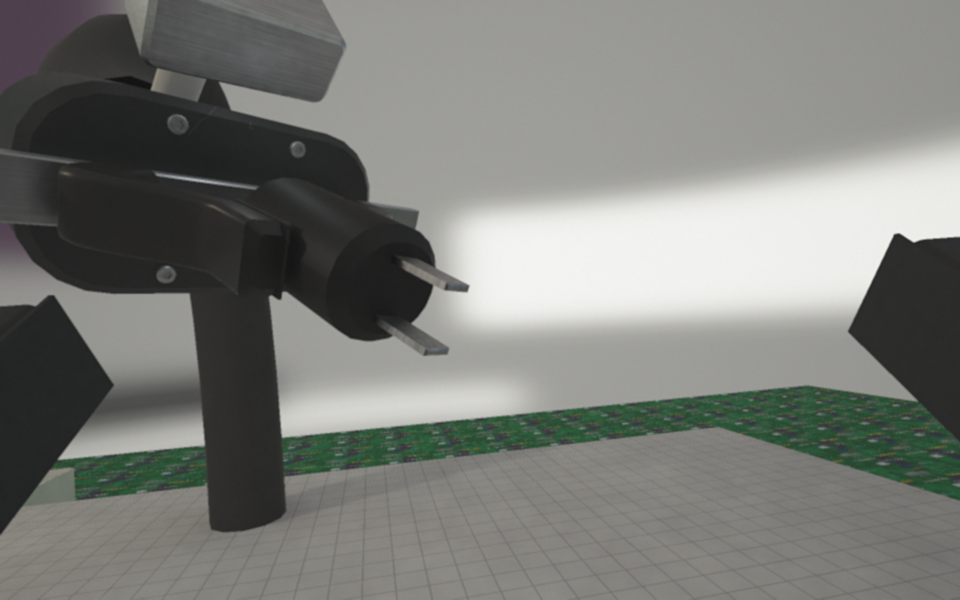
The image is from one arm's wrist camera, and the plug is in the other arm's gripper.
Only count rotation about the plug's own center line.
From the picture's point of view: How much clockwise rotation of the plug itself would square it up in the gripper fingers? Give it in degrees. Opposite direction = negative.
-5
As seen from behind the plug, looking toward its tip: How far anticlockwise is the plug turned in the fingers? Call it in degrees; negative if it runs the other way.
5
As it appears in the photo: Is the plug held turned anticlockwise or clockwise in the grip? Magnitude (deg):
Clockwise, 5°
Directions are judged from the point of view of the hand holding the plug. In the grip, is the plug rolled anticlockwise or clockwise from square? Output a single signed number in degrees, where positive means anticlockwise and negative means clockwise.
5
